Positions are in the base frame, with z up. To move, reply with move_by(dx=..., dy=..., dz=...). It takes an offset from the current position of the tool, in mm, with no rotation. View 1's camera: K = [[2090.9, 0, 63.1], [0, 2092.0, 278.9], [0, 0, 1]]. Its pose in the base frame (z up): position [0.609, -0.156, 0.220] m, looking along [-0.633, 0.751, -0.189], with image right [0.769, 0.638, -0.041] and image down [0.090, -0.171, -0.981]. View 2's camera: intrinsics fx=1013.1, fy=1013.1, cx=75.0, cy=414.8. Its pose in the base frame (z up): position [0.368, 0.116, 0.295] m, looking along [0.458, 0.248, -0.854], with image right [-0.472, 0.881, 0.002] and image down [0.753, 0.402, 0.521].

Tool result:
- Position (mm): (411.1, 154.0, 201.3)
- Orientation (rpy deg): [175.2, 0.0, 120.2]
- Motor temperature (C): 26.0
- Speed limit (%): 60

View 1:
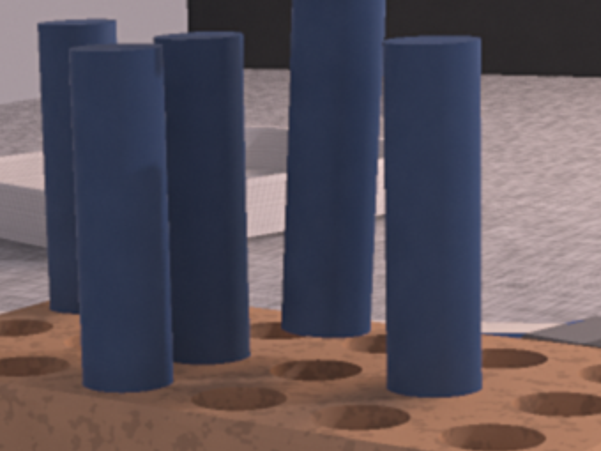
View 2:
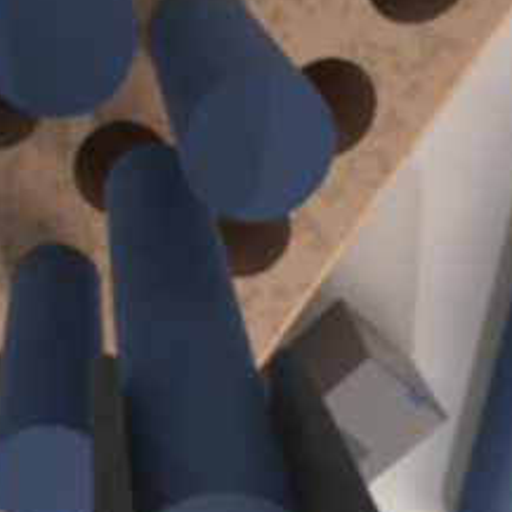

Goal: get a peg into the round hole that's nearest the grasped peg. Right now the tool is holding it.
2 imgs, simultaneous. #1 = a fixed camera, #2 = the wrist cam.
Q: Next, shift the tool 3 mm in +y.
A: move_by(dx=0.0, dy=3.0, dz=0.0)
